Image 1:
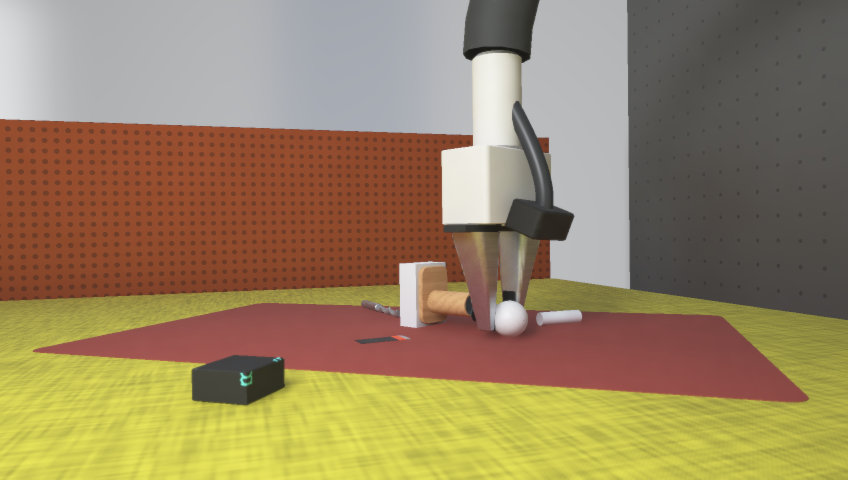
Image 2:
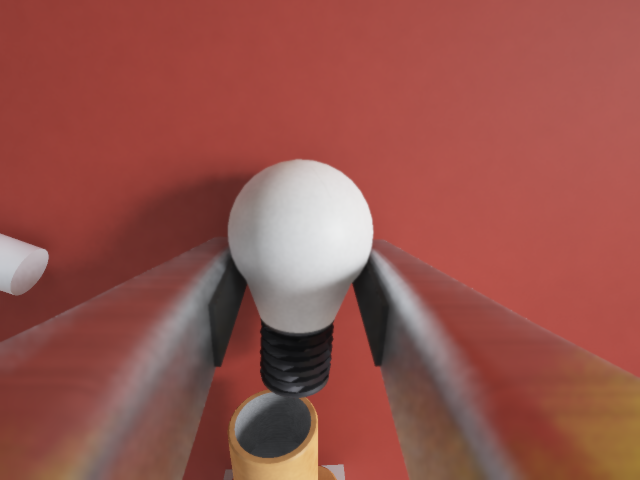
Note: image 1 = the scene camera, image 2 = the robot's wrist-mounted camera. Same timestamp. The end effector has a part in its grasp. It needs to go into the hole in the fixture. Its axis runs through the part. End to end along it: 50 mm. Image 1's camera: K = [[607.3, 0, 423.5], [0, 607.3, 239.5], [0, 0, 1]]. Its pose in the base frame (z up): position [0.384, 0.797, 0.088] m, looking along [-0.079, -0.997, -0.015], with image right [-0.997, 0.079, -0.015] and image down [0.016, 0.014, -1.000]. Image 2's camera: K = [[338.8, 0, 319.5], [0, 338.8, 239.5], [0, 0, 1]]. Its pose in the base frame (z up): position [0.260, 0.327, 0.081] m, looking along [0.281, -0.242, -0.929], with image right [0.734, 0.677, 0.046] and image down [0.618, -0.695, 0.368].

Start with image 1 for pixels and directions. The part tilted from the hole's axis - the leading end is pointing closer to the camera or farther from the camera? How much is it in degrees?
farther, 3°

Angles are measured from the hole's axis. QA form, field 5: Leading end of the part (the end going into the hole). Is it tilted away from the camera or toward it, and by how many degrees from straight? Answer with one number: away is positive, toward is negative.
3°

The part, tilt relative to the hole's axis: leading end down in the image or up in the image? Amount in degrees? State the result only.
up, 4°

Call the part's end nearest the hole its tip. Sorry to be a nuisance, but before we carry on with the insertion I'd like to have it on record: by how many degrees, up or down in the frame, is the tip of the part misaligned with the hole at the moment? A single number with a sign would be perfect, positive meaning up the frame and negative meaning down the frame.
+4°

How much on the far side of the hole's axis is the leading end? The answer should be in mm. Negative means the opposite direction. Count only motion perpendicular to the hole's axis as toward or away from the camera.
-4.4
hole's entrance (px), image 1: (471, 304)
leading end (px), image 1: (476, 312)
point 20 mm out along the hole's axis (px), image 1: (490, 306)
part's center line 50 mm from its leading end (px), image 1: (523, 321)
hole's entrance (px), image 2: (273, 421)
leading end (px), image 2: (295, 374)
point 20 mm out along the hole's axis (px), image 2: (268, 353)
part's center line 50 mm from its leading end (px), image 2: (304, 162)
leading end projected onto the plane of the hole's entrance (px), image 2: (296, 403)
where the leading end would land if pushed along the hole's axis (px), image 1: (468, 311)

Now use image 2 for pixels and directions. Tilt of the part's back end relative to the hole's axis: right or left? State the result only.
right
